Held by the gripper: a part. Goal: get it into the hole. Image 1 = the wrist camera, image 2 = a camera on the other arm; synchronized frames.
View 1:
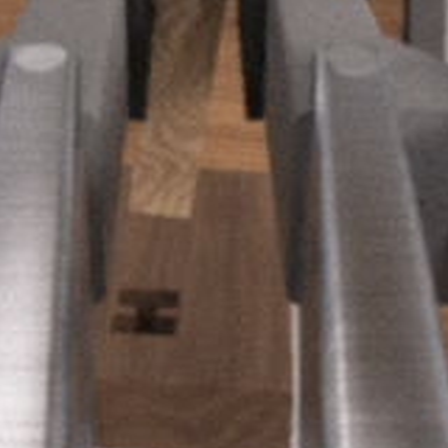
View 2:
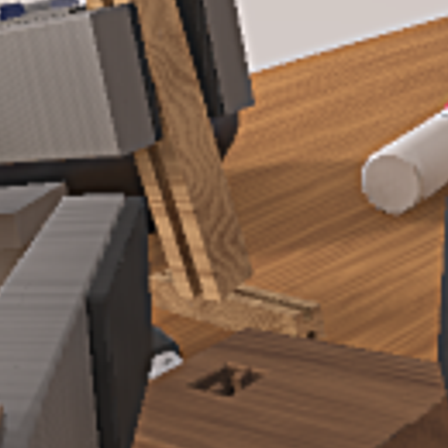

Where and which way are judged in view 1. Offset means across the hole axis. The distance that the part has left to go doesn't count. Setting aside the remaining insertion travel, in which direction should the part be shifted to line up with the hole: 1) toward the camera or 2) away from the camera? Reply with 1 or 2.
1
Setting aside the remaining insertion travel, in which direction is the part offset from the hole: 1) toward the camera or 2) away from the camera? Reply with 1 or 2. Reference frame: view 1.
2
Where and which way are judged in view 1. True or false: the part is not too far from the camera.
False
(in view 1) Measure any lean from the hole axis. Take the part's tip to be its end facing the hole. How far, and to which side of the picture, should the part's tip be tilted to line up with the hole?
8.0° to the right
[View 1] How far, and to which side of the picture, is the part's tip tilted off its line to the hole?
8.0° to the left
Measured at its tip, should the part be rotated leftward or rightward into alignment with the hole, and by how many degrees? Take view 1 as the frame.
Rightward, 8.0°
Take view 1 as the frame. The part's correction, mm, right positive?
-2.7 mm
